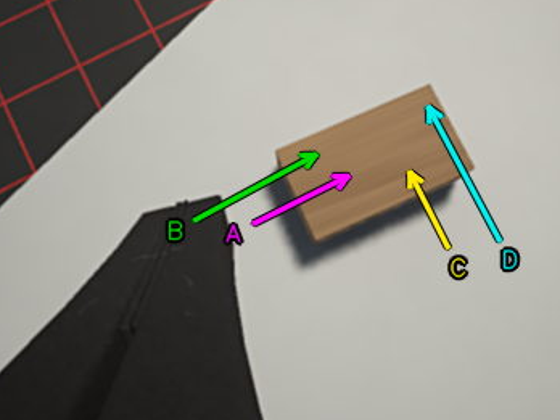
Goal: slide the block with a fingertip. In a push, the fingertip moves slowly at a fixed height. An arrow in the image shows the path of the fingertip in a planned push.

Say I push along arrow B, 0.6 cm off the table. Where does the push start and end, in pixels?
From (195, 220) to (315, 154)

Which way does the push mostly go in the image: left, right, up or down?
right

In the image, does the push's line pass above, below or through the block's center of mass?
Above it

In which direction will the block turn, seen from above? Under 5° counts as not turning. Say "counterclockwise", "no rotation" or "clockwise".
clockwise
